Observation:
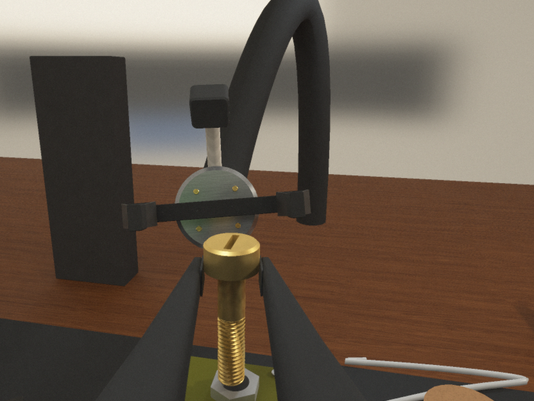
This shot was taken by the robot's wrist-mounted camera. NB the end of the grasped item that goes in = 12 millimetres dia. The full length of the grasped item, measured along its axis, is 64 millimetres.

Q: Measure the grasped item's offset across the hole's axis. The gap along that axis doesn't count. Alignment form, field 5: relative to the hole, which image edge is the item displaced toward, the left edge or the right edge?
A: Left edge

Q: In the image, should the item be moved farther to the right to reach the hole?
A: Yes
